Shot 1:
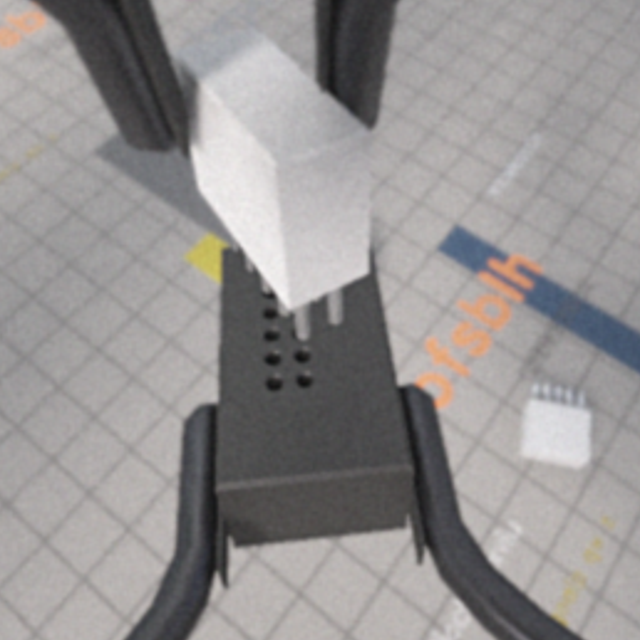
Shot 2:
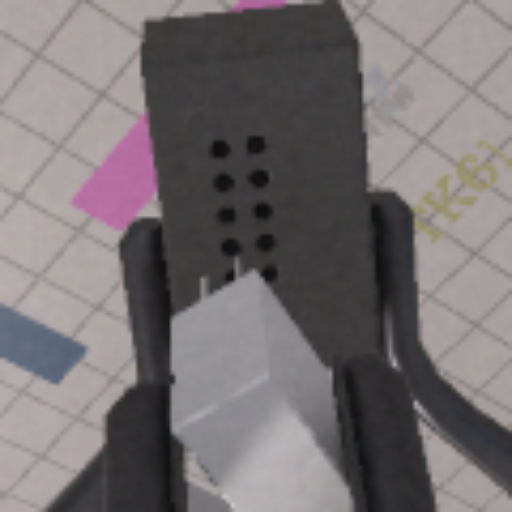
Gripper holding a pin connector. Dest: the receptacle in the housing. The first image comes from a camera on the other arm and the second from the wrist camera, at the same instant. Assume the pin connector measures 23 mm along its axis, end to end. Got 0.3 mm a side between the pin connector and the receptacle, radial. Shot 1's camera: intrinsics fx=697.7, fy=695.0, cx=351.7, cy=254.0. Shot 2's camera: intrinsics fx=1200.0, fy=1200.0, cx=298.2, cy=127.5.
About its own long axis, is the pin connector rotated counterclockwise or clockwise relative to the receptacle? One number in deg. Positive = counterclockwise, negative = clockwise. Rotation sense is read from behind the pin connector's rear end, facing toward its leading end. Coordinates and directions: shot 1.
26
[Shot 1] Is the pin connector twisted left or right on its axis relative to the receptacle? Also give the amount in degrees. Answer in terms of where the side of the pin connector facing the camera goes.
26 degrees right
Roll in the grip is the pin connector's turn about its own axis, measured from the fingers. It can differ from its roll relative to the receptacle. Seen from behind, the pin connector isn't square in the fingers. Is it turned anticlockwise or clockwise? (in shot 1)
anticlockwise
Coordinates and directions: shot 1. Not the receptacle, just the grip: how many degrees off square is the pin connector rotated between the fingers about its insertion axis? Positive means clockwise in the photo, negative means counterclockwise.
-26°
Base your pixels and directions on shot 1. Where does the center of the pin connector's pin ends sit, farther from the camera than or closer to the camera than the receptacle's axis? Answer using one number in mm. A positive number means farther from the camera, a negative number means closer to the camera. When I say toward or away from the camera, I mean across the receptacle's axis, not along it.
-4.8
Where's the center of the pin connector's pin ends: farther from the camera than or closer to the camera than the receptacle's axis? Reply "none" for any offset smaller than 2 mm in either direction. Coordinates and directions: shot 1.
Closer
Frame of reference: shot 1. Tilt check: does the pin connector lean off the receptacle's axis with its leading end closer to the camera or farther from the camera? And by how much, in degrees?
0 degrees
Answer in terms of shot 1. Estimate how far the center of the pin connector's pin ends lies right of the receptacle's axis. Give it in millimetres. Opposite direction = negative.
0.4
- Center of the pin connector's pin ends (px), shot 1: (284, 280)
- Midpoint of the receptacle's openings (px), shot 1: (286, 333)
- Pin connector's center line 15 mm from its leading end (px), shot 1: (272, 166)
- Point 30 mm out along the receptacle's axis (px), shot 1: (264, 133)
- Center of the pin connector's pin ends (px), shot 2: (267, 331)
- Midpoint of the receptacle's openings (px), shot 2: (245, 213)
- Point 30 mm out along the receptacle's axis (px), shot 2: (267, 377)
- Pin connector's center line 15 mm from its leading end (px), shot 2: (280, 430)
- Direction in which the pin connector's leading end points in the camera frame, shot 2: [-0.10, -0.34, 0.93]
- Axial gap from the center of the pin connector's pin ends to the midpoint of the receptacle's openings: 15.0 mm
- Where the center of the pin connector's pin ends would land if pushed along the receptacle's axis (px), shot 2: (256, 256)
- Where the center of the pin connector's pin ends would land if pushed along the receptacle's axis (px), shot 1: (293, 365)
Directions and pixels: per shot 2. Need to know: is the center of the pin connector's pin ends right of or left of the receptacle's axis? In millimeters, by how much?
0.5 mm right
